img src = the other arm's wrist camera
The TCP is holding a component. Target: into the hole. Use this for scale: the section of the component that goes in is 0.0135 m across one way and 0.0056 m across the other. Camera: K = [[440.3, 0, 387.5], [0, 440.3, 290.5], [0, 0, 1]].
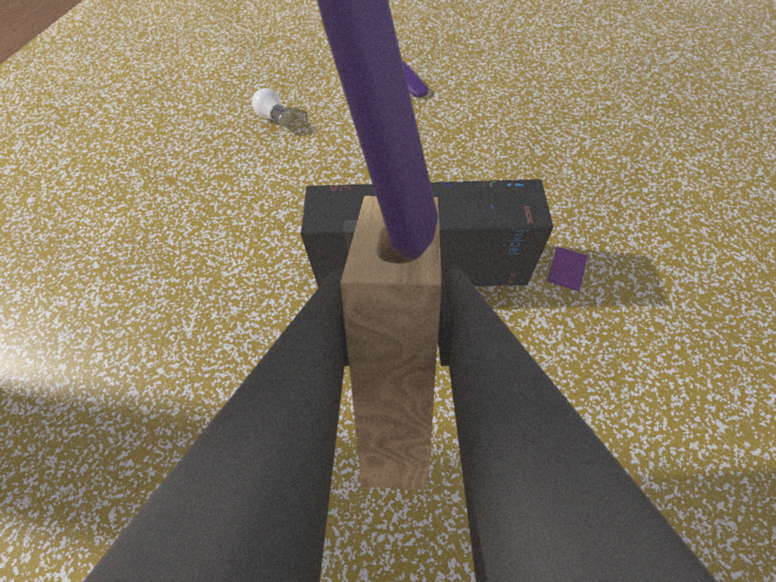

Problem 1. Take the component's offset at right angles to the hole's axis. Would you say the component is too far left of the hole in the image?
No
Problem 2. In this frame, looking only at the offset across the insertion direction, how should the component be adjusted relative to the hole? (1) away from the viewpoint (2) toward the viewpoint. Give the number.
1
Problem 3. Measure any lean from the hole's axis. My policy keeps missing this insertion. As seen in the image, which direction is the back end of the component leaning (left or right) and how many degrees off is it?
Left, 14 degrees
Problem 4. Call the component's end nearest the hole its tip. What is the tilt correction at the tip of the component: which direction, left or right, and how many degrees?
Left, 14°
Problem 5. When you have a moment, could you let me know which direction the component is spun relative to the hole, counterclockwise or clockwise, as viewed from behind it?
Clockwise
